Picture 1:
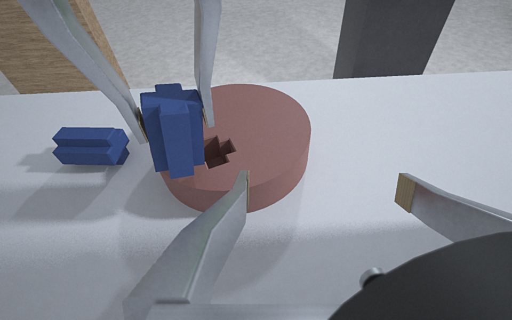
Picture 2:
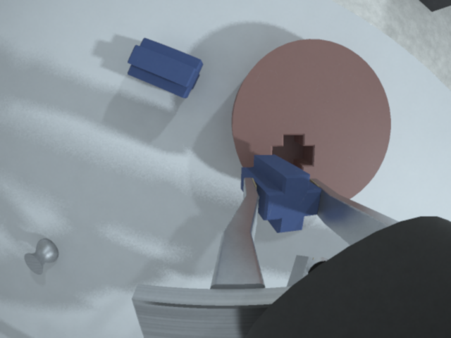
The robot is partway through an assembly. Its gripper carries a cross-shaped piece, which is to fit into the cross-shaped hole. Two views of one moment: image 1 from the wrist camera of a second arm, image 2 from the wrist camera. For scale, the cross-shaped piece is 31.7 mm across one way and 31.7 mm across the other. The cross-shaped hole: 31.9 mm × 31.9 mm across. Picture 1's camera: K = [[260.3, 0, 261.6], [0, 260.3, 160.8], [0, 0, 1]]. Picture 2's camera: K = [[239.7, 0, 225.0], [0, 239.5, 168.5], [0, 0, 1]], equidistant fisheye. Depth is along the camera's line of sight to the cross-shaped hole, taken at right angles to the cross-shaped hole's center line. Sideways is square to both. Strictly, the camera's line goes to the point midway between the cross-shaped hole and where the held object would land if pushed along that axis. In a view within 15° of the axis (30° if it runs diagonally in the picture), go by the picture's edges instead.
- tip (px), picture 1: [179, 161]
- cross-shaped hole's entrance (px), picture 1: [212, 151]
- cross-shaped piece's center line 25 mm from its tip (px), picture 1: [175, 133]
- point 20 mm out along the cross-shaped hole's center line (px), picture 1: [207, 131]
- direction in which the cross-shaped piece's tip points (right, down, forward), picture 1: [-0.12, 0.72, 0.69]
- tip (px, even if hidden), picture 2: [262, 176]
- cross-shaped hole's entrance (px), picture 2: [293, 156]
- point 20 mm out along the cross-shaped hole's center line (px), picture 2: [301, 162]
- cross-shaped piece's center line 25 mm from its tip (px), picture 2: [276, 188]
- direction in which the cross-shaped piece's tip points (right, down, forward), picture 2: [-0.18, -0.26, 0.95]
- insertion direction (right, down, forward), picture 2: [0.00, -0.26, 0.97]
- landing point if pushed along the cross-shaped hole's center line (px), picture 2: [260, 172]
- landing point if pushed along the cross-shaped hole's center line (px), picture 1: [183, 172]
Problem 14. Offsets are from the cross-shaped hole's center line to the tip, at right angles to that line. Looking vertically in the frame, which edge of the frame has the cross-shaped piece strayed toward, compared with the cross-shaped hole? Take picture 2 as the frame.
The bottom edge
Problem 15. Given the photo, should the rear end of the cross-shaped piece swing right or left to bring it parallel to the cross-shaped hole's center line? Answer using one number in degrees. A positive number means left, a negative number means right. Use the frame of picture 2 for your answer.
10
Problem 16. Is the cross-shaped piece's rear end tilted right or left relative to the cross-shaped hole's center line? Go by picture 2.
right
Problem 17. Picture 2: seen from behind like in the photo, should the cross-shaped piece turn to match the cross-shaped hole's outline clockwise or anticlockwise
anticlockwise
